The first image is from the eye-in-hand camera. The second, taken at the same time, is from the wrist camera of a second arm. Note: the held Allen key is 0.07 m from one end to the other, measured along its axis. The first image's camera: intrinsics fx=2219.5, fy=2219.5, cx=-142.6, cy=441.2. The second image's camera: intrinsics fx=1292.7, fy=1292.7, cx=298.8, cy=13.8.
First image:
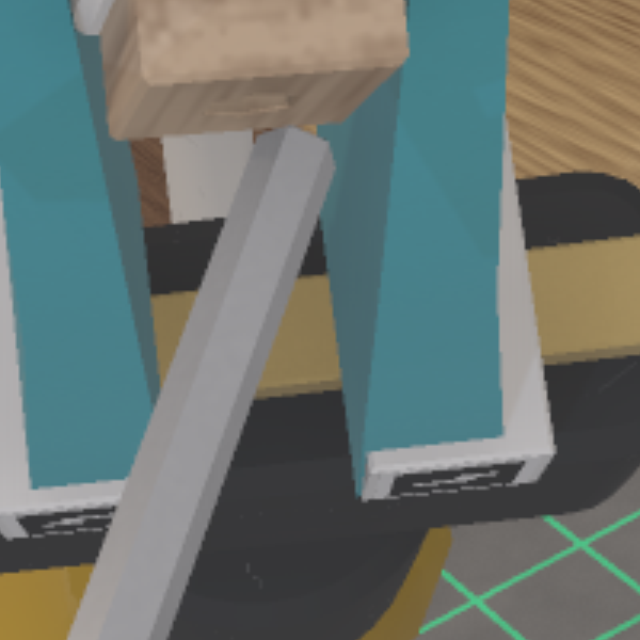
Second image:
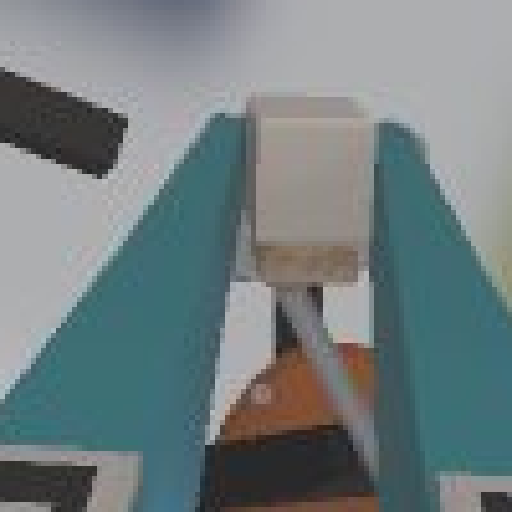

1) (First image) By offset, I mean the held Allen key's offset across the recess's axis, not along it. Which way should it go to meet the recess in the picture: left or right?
Left
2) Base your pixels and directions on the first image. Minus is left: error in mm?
2.2 mm
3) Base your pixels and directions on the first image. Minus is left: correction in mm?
-2.2 mm
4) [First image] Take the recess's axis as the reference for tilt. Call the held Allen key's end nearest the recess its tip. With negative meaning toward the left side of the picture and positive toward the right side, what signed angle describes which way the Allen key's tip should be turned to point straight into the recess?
-21°
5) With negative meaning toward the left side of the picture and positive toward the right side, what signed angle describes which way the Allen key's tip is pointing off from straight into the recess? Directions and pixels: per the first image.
+21°
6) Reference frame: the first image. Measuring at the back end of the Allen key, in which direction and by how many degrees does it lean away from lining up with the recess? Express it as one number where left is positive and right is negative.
+21°
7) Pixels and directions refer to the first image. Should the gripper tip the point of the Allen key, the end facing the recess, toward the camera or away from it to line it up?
Toward the camera
